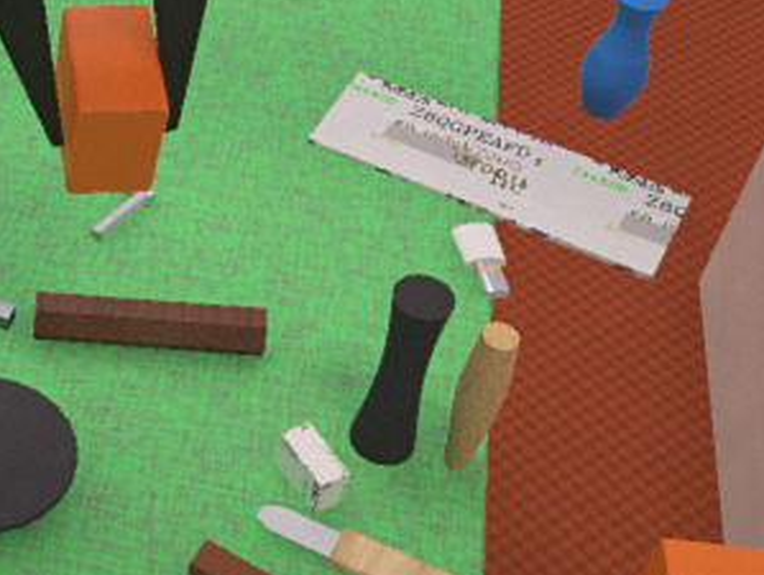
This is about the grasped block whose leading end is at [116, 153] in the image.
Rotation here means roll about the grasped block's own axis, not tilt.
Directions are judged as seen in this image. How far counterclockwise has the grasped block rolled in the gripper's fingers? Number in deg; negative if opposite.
-10
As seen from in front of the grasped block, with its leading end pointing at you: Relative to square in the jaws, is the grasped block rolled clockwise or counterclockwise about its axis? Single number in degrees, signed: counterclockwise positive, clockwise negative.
-10
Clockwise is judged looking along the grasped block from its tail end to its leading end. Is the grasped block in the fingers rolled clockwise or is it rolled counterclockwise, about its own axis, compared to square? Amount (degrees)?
10° counterclockwise
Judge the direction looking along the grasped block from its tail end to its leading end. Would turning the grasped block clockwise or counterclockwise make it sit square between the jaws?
clockwise
